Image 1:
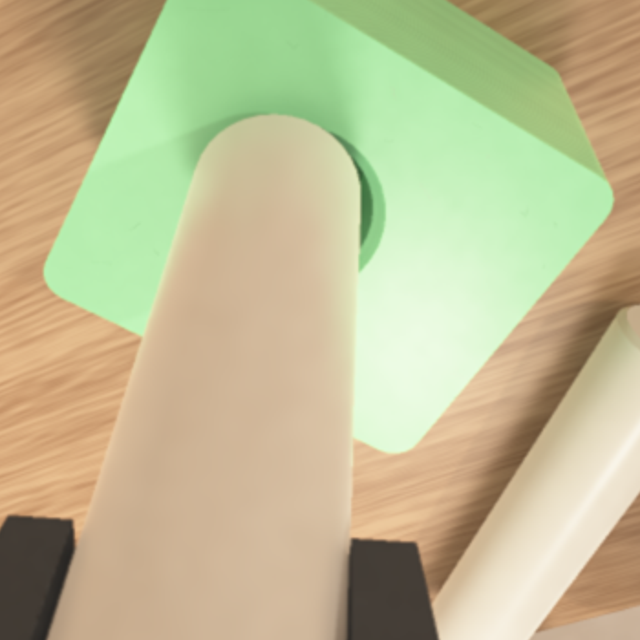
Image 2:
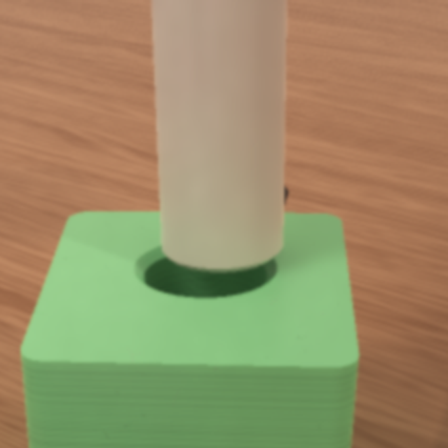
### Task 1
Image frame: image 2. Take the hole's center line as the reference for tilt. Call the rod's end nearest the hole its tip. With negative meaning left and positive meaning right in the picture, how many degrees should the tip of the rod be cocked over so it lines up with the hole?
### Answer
-2°

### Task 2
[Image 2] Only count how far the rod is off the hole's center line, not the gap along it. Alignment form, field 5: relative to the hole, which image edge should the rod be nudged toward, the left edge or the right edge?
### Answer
Left edge

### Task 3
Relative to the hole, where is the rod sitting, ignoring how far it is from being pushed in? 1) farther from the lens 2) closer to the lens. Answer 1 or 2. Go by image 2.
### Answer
1
